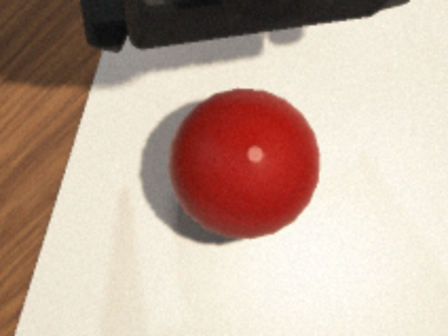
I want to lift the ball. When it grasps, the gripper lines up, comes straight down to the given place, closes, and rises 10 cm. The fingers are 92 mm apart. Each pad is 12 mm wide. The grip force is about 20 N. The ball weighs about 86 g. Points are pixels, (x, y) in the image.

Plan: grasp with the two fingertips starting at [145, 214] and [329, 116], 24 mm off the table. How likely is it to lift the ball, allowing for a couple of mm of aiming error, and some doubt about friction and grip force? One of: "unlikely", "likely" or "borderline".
likely
